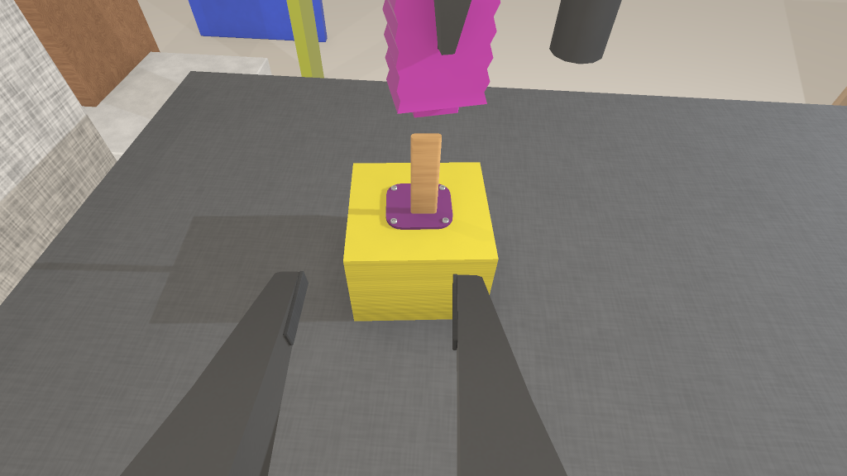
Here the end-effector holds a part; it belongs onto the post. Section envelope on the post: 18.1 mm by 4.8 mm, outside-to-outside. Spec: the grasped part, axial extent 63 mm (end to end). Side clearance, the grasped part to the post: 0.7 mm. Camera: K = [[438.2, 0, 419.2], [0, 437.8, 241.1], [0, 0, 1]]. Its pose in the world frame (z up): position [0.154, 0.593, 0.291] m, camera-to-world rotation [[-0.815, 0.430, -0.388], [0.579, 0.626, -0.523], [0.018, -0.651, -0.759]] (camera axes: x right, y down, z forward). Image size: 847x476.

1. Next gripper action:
Roll the part 10.1 degrees clockwise, as seen from its rear end. Shift the part 4 mm left and 10 mm away from the camera. Then slide it straight on.

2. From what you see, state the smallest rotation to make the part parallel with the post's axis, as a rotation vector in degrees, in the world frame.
[-2, 0, 0]

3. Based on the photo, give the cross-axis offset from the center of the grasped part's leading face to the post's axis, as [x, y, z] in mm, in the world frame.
[-3.3, -10.3, 0.0]

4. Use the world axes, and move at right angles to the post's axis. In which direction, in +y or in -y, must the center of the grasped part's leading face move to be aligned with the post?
-y

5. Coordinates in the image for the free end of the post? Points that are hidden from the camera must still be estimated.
(426, 135)

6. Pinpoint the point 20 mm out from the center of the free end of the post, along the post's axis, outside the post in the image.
(427, 105)

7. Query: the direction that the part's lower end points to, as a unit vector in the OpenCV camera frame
[-0.01, 0.67, 0.74]

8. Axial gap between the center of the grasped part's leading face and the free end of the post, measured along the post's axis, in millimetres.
24 mm

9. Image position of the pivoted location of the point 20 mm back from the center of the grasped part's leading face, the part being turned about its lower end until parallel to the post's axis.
(435, 74)

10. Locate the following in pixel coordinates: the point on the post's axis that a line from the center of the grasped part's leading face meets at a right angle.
(427, 99)

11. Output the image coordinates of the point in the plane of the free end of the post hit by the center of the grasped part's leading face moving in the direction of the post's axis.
(432, 147)

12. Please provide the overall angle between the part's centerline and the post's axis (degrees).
1.7
